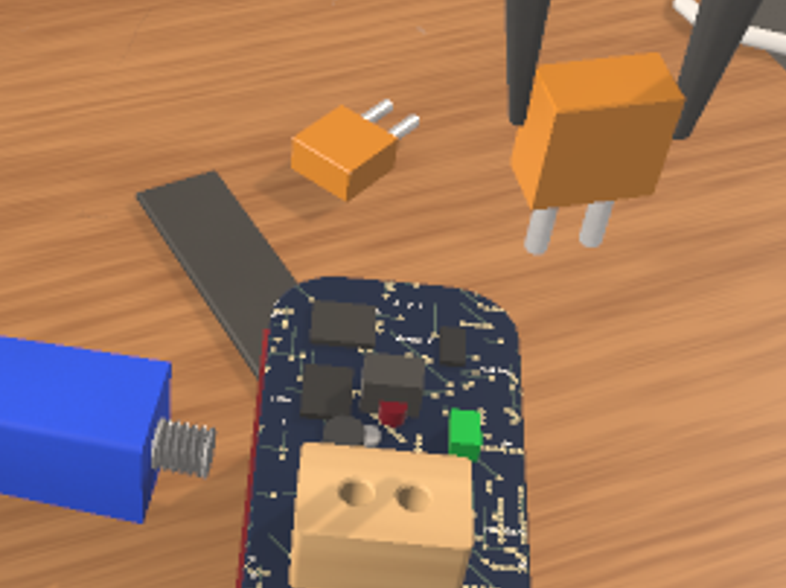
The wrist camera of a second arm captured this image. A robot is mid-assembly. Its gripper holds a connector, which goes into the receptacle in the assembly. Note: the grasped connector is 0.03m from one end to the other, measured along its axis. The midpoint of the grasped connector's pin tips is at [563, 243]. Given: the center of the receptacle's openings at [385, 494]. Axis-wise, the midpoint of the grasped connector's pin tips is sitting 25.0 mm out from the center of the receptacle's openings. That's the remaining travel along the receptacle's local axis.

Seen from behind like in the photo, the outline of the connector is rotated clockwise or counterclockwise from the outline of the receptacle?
counterclockwise
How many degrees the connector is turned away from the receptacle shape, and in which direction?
17° counterclockwise
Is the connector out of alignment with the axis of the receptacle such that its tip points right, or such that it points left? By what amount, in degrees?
left, 1°
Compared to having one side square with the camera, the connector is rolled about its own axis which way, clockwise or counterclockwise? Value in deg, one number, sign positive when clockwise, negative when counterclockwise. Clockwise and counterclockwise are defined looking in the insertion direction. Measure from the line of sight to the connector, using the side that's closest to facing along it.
-30
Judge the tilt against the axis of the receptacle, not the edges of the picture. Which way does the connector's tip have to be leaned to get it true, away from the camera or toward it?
Toward
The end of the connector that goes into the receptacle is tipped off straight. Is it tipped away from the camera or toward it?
away
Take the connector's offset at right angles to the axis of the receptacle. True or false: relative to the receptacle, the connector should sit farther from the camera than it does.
False
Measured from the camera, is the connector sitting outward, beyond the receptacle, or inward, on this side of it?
Outward
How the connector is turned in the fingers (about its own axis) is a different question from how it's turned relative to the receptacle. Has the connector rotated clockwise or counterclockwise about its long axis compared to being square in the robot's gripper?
counterclockwise
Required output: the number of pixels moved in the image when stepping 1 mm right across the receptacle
7.2
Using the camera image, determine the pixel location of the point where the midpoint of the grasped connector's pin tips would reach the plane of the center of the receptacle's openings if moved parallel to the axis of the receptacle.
[532, 364]
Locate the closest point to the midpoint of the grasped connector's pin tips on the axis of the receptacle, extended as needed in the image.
[406, 372]
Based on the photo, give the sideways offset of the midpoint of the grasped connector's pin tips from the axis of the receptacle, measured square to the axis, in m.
0.0347 m
